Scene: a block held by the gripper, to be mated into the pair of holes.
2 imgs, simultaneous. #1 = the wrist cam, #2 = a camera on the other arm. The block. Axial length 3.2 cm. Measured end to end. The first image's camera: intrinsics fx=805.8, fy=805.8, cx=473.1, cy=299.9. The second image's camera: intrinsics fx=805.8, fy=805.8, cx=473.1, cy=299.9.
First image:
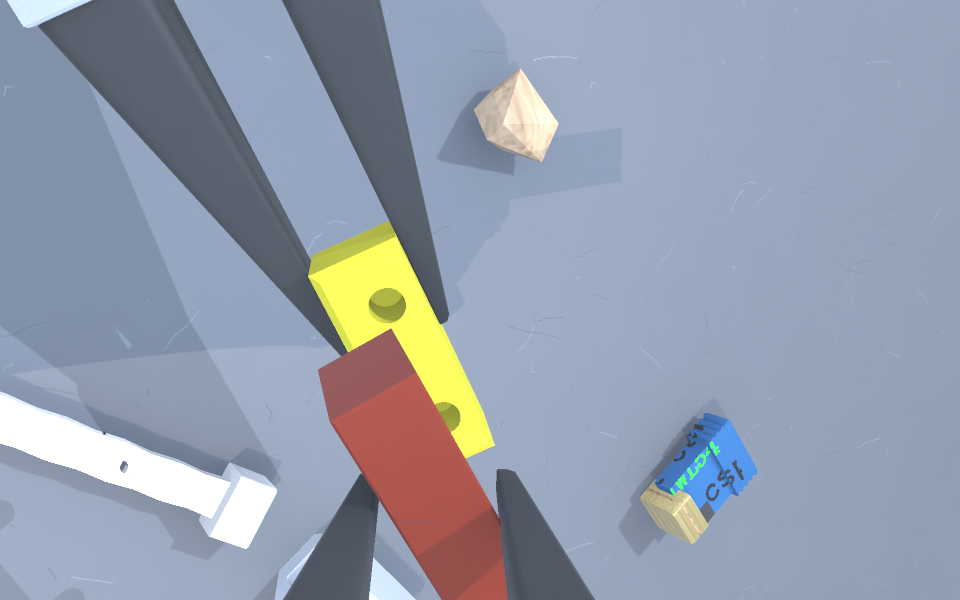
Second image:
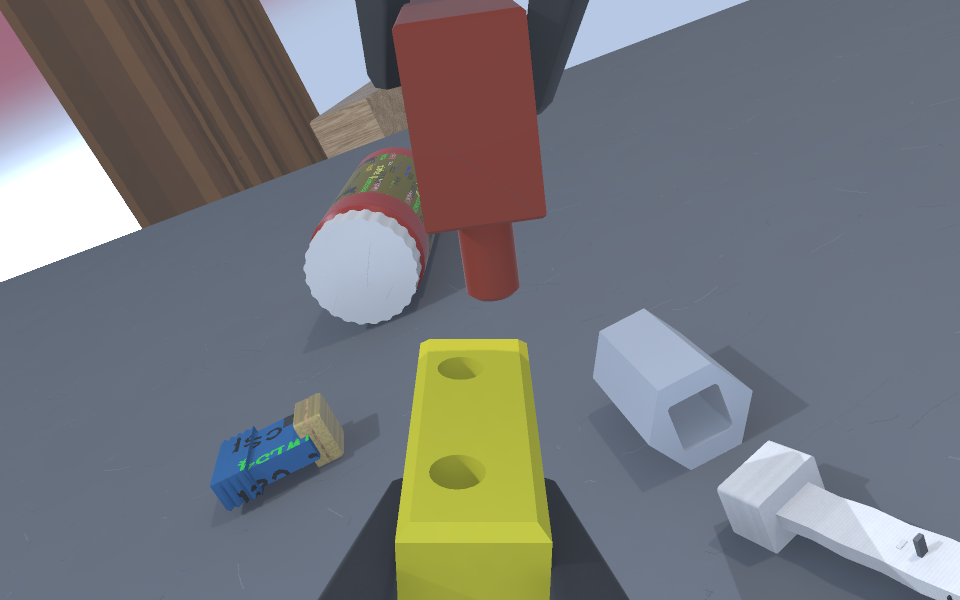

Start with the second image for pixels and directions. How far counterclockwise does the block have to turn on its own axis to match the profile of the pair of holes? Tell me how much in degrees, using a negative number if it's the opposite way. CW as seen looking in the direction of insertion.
-3

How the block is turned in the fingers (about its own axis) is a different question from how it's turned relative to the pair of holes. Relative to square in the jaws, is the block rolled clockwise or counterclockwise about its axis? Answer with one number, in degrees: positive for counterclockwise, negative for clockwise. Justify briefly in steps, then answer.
Across its leading end, its midline runs from (464, 254) to (509, 248)
Square in the fingers, that would run from (466, 250) to (507, 252)
So it's rolled about 27° counterclockwise
Answer: 27

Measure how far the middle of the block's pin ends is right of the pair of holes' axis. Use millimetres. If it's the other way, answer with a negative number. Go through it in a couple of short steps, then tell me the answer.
Leading end at (486, 251), pair of holes at (459, 414)
Gap along the axis ≈ 25.4 mm
Pushed straight in, it lands at (485, 412)
Its miss has a component of 26.2 px right
Scale that way ≈ 6.81 px/mm
Offset = 26.2 / 6.81 = 3.8 mm
Answer: 3.8

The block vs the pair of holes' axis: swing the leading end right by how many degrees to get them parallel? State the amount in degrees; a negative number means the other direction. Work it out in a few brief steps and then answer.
Leading end at (486, 251)
30 mm back along its center line: (454, 16)
If it were straight, that would be at (488, 14)
The difference has a component of 33.4 px left
At about 8.43 px/mm, that's 33.4 / 8.43 = 4.0 mm
Its tail end leans asin(4.0 / 30) = 8° that way, so its leading end points right
Answer: -8
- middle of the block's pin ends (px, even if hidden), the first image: (406, 430)
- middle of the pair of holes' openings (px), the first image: (415, 363)
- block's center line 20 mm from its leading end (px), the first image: (430, 483)
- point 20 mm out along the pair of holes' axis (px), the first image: (423, 405)
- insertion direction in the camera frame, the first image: [-0.14, -0.31, 0.94]
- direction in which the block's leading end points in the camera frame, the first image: [-0.26, -0.25, 0.93]
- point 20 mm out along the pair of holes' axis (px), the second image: (458, 289)
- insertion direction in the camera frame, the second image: [0.00, 0.91, 0.42]
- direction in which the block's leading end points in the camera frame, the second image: [0.13, 0.90, 0.41]
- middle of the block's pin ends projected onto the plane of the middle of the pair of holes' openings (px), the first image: (399, 373)

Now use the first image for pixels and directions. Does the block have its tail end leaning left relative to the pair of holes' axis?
no
